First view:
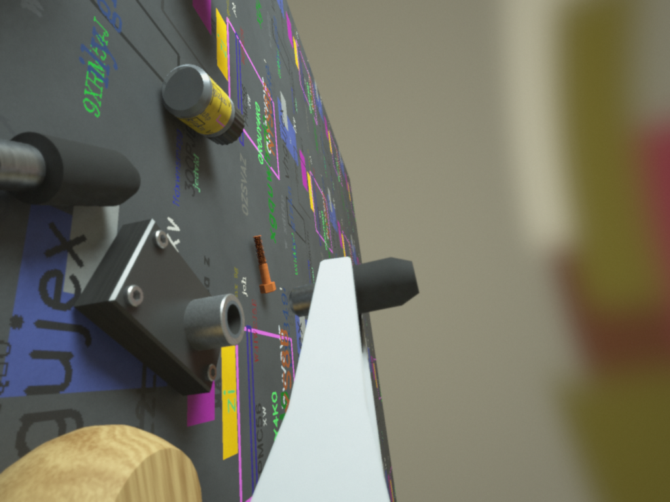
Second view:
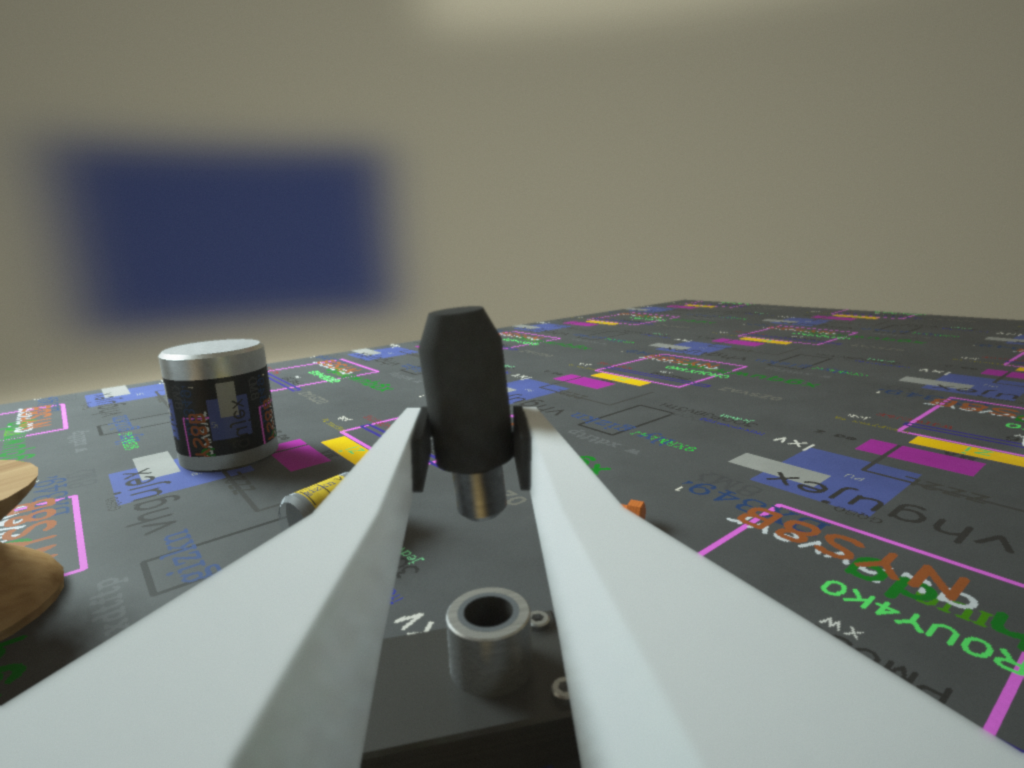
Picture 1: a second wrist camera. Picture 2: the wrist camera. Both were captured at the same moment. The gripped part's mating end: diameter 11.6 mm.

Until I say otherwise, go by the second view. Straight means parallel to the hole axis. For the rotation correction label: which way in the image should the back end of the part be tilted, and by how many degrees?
Right, 4°
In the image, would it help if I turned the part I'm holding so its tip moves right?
No
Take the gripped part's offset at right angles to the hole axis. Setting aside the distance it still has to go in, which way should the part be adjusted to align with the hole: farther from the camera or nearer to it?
Nearer
